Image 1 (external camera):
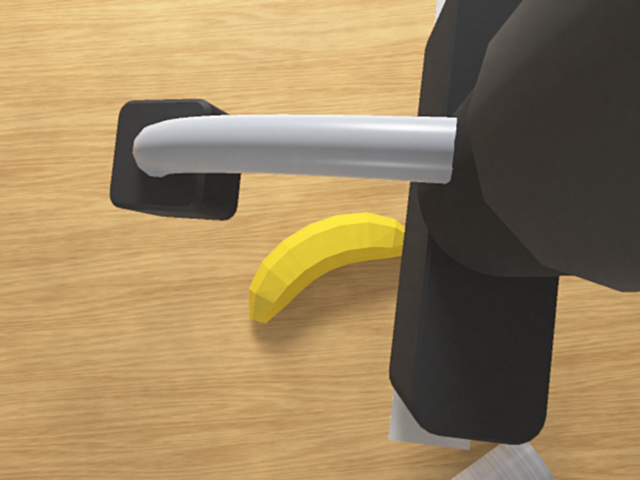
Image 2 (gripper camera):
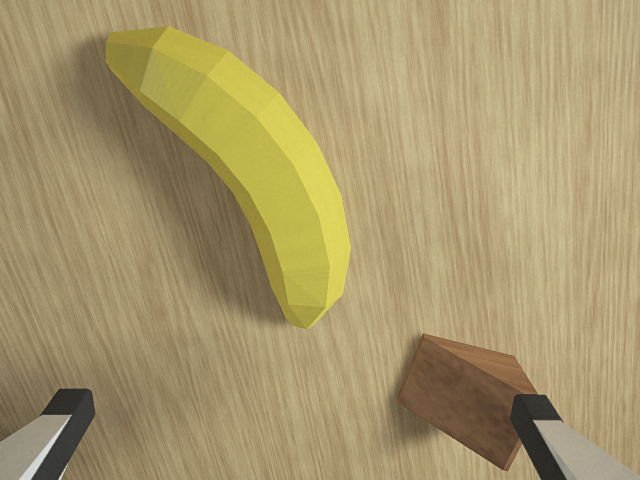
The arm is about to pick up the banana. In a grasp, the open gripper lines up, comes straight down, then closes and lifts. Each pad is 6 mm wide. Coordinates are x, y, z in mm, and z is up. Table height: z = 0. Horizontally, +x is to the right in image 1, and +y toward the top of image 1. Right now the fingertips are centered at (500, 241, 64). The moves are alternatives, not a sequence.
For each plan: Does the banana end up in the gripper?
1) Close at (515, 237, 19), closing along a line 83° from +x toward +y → No
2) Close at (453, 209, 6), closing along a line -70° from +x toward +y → Yes
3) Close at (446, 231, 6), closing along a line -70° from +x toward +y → Yes
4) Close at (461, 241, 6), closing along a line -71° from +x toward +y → Yes
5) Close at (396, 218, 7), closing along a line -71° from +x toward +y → No
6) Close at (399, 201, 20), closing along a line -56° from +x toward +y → No
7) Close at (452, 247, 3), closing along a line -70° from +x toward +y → Yes
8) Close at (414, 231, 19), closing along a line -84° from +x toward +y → No
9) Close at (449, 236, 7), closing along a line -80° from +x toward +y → Yes
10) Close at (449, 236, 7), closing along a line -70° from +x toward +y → Yes
